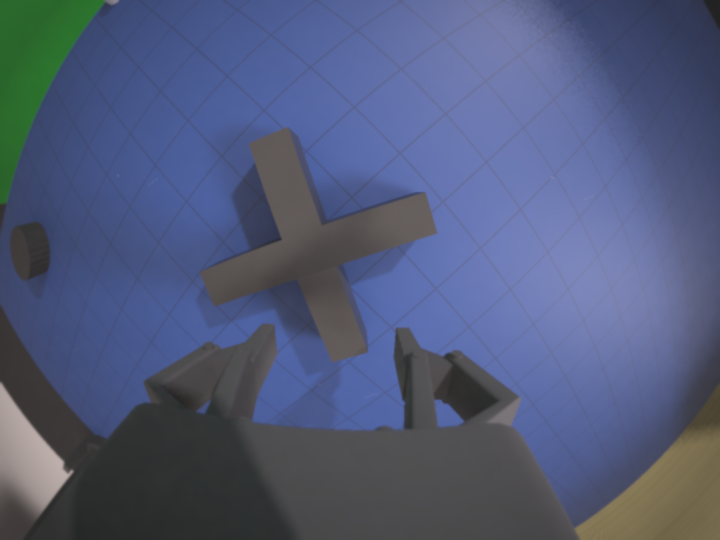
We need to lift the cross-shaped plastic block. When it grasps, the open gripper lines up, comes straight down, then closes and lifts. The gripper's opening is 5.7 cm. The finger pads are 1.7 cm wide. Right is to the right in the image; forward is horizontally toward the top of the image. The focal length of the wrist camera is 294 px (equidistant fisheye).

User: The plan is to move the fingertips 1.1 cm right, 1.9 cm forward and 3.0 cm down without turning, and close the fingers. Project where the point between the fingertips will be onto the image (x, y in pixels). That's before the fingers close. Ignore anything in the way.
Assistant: (357, 284)

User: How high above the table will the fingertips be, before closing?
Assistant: 1.4 cm

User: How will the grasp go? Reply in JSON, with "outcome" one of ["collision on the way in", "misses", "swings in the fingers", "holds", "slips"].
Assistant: {"outcome": "collision on the way in"}

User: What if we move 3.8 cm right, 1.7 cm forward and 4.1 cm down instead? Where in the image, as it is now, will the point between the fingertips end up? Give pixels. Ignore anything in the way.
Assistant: (404, 282)

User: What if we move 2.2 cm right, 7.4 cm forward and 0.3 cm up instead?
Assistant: (385, 178)
